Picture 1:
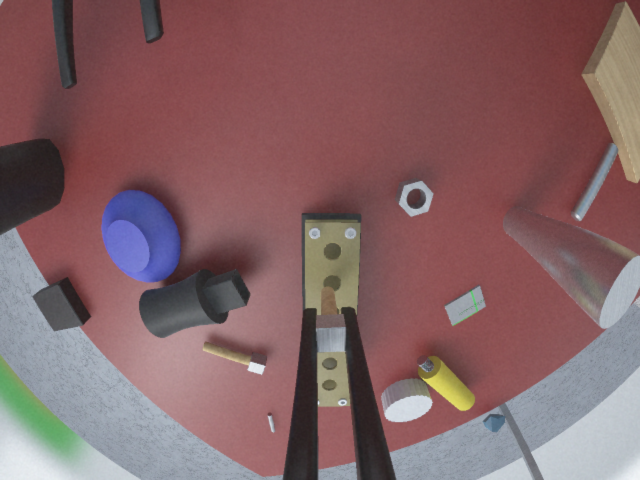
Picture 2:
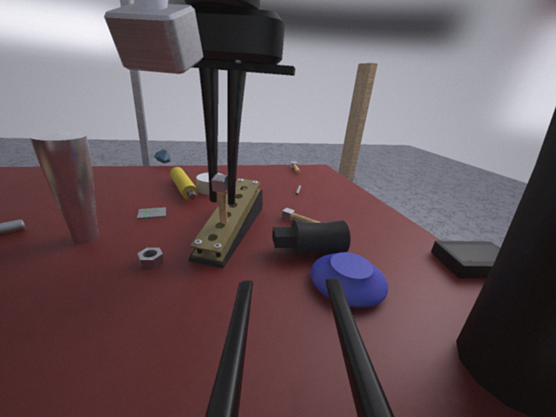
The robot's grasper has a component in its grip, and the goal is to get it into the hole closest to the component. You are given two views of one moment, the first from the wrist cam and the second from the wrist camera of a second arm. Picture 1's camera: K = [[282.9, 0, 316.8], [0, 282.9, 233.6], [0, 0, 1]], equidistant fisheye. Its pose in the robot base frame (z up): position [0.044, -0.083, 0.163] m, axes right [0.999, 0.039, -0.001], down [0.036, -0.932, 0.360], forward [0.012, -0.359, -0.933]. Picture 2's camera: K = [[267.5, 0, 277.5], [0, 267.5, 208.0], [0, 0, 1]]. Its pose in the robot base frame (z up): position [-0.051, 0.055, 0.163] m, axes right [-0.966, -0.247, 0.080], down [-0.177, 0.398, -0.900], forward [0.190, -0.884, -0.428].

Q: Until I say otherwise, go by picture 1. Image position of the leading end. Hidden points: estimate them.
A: [327, 292]

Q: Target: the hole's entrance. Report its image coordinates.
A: [332, 283]

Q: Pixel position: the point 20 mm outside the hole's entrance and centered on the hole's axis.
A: [334, 296]

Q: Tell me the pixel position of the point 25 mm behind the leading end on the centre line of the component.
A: [329, 311]

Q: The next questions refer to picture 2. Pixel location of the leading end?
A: [224, 221]

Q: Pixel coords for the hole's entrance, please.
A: [219, 225]

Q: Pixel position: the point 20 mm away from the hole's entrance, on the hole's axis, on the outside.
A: [218, 209]

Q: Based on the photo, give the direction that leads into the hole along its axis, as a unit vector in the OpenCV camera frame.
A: [-0.04, 0.81, 0.59]

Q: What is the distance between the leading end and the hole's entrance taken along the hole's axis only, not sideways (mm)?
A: 2

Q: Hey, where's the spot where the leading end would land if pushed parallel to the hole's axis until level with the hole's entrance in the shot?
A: [224, 222]

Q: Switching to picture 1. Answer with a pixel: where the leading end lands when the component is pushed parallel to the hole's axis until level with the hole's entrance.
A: [327, 291]

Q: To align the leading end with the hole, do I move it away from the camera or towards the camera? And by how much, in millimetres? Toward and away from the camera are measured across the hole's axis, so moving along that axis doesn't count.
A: 5 mm towards

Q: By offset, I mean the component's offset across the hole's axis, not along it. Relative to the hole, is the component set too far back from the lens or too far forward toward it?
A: Too far back from the lens, 5 mm.
